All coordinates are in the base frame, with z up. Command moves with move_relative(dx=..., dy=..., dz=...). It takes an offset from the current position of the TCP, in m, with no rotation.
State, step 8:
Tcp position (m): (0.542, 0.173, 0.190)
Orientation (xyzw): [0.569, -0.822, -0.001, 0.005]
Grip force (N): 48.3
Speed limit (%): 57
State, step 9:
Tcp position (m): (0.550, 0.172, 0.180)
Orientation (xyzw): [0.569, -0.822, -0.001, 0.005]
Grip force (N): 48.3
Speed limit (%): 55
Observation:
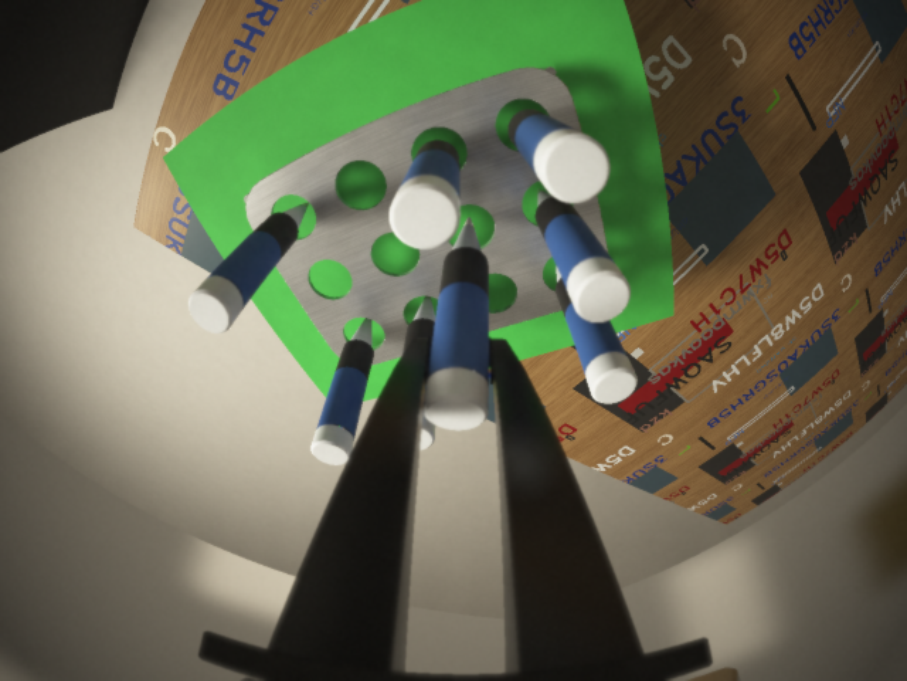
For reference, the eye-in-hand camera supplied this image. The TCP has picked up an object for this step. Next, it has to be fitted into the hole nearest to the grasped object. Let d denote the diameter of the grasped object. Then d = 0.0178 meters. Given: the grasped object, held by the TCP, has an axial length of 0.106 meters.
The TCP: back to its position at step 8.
move_relative(dx=-0.008, dy=0.001, dz=0.010)
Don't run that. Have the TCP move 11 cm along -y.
move_relative(dx=0.000, dy=-0.110, dz=0.000)
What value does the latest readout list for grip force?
48.3 N
